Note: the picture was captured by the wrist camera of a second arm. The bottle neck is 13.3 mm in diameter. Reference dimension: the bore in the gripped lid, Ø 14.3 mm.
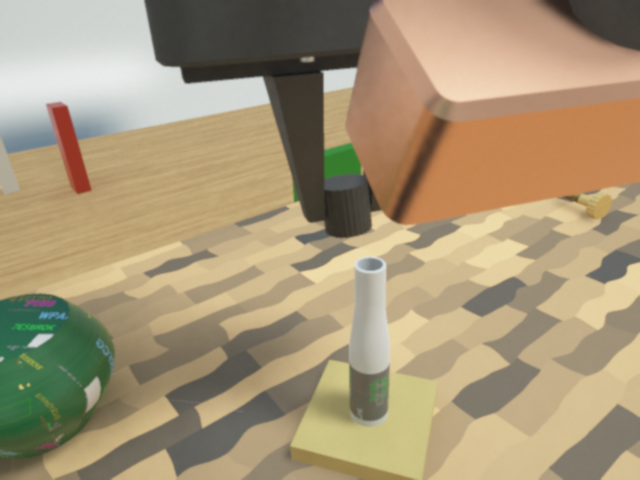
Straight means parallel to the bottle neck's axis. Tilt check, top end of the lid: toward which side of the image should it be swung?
Right
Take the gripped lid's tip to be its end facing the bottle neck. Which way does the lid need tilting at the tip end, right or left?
Left
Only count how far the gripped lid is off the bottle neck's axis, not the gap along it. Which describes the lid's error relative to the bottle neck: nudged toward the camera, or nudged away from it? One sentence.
It's nudged away from the camera.
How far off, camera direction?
8 mm too far from the camera.
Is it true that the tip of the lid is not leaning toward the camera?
No
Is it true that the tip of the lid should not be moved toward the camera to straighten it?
Yes
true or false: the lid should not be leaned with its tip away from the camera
false
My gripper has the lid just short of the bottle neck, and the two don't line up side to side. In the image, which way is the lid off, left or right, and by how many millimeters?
Left, 9 mm
